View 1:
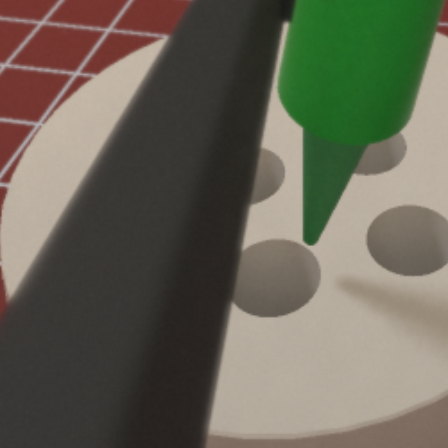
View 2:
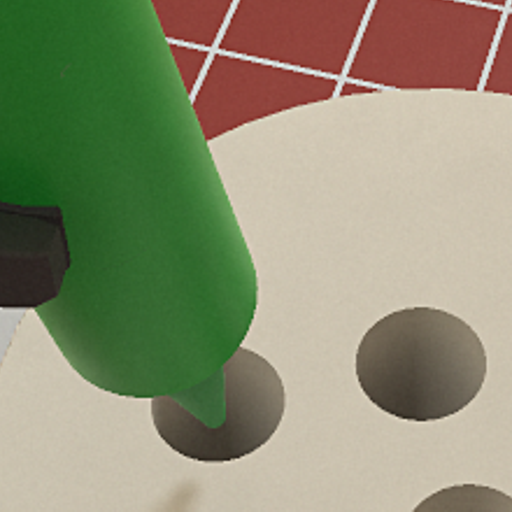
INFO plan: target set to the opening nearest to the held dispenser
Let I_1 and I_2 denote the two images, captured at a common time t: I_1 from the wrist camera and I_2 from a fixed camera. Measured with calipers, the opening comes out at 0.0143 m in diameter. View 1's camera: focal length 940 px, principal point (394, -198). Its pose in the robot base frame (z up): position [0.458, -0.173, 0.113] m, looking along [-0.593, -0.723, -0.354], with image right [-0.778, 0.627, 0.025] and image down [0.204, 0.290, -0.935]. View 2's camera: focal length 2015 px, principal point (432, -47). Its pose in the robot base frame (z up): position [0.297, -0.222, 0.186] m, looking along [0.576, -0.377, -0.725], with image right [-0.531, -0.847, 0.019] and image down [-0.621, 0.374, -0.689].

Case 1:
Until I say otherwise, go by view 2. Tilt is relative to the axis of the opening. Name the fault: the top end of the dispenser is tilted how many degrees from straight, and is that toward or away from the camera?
8 degrees toward the camera

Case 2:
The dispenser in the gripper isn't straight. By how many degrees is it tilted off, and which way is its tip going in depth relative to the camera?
8°, tip away from the camera

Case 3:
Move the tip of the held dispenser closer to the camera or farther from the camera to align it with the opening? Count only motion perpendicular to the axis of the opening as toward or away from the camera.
farther

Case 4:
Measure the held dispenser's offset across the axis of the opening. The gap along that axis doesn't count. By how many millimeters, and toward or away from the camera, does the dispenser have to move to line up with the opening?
5.6 mm away from the camera.

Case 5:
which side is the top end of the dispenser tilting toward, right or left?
left

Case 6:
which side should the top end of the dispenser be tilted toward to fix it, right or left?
right

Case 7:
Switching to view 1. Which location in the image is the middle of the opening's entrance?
(273, 276)

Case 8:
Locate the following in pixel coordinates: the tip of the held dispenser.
(310, 238)

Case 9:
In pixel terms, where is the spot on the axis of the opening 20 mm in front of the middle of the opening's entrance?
(270, 170)

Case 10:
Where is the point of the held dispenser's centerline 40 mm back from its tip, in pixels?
(361, 30)

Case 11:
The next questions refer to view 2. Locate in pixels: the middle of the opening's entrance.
(218, 402)

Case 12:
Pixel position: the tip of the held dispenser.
(214, 417)

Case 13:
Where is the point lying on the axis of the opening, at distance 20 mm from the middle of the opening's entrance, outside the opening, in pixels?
(206, 296)

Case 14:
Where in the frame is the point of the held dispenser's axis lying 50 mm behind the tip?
(102, 195)

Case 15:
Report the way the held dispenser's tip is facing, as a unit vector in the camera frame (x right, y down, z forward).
[0.09, 0.55, 0.83]

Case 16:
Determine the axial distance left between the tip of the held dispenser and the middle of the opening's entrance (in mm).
6.5 mm

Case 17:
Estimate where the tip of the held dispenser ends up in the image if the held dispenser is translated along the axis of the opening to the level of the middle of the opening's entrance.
(218, 449)

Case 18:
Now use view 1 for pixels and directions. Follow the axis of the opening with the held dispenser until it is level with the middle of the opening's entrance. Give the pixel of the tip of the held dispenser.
(310, 271)
